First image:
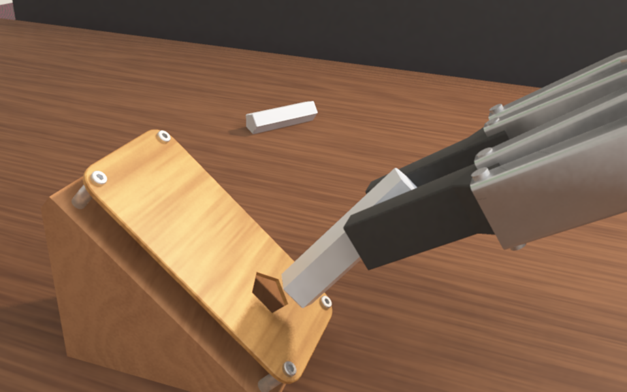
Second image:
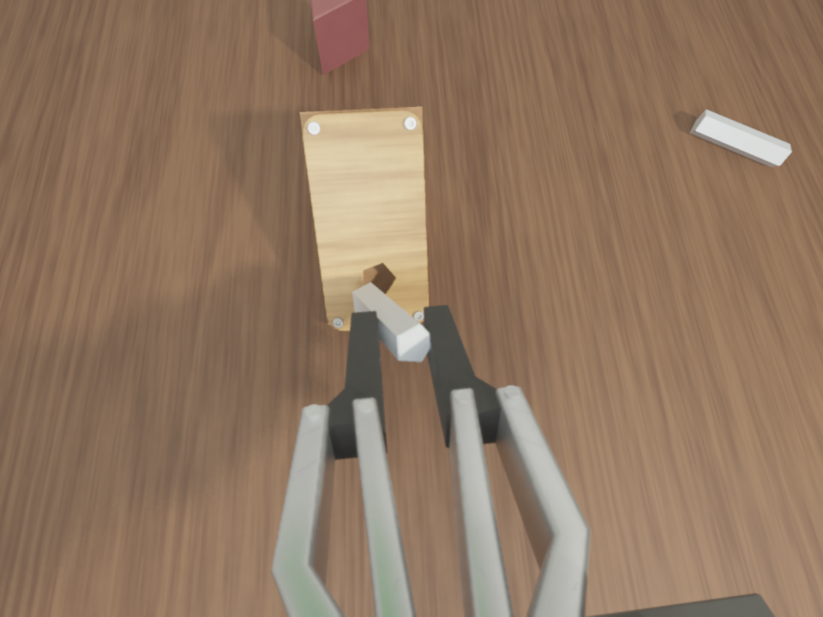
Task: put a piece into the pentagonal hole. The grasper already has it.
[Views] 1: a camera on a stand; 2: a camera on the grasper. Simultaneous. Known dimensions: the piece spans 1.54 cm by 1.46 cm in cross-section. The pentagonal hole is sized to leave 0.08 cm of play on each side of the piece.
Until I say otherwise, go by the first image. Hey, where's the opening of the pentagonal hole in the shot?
(269, 291)
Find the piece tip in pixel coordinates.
(294, 292)
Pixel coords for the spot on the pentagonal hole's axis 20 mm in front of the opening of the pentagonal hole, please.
(304, 264)
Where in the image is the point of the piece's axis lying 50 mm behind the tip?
(398, 197)
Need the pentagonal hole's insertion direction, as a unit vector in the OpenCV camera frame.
[-0.65, 0.56, 0.51]
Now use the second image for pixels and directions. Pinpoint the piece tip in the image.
(366, 298)
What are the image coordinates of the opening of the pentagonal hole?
(378, 279)
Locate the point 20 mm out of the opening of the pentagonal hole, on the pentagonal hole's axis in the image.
(379, 293)
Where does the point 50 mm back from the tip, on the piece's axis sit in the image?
(408, 338)
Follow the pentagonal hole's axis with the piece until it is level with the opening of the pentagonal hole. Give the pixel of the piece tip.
(366, 289)
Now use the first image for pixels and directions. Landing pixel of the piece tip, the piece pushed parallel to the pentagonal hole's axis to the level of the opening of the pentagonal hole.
(271, 310)
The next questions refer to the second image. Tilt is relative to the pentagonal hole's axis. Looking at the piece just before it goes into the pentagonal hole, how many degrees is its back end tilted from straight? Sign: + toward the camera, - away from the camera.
+2°
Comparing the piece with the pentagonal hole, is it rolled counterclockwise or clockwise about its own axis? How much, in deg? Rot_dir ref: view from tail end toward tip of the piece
0 deg
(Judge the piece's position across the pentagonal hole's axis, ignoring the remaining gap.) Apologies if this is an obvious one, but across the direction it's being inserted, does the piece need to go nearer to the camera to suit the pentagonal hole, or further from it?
nearer
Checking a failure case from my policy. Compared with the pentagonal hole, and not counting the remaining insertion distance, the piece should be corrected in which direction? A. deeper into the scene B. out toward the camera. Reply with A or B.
B
